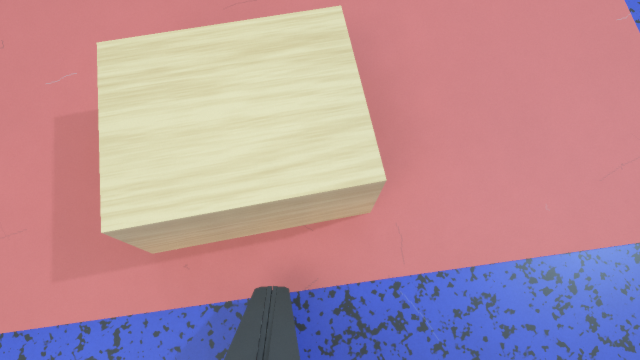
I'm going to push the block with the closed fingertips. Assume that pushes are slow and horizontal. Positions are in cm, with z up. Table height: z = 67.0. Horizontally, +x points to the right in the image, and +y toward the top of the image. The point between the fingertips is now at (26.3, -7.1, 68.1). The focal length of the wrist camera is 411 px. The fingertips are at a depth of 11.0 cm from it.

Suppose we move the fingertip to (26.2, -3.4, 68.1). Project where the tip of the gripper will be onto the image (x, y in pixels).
(274, 161)

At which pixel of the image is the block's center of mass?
(243, 133)

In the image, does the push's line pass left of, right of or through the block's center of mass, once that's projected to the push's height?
Right of it

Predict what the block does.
It slides, and turns counterclockwise by about 10° (seen from above).
